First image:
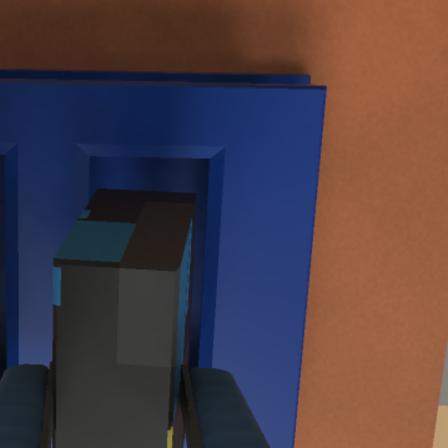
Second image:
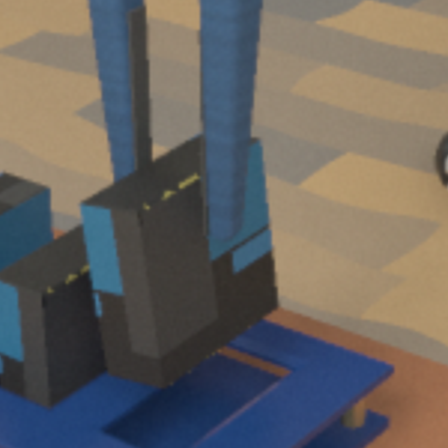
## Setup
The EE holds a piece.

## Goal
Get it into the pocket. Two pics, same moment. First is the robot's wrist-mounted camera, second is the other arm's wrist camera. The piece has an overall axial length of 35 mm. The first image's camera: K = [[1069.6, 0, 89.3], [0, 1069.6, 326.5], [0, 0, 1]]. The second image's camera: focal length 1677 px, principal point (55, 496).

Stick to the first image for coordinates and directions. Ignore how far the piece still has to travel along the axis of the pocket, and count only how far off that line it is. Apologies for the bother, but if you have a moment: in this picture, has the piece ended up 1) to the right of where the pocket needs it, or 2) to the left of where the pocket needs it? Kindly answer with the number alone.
2
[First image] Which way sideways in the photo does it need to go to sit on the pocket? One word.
right
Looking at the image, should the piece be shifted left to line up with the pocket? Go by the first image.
No
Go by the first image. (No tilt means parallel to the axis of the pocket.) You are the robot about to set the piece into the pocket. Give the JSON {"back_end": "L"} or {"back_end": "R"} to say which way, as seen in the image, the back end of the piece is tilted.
{"back_end": "L"}
